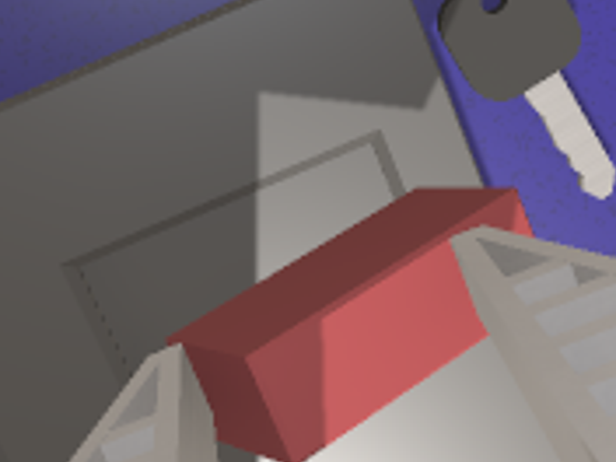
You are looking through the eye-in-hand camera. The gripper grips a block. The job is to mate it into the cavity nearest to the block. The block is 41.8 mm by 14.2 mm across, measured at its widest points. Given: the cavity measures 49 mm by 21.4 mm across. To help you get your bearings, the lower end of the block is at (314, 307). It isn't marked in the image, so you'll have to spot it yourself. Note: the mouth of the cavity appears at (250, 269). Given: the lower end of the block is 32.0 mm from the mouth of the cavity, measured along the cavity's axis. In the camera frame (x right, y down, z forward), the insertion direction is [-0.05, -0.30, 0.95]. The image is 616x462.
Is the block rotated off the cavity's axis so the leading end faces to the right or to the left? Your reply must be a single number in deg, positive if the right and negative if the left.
-28
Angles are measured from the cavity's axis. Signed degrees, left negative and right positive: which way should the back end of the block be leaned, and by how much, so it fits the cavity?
-28°
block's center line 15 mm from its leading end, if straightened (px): (327, 352)
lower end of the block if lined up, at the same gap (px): (264, 351)
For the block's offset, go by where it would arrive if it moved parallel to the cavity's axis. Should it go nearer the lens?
No
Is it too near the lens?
Yes
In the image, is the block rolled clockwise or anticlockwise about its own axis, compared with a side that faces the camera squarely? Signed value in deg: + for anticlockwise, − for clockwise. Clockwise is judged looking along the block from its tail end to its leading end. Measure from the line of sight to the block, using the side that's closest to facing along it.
36
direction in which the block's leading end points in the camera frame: [-0.48, -0.02, 0.88]
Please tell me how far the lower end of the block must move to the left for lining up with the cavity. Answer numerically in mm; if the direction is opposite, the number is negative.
8
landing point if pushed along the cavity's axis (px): (293, 231)
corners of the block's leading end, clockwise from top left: (169, 340), (411, 194), (444, 277), (210, 429)
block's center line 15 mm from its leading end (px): (380, 316)
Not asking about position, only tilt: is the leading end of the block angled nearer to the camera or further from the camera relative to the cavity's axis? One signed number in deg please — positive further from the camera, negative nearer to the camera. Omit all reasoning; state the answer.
10
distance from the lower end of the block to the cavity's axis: 9 mm
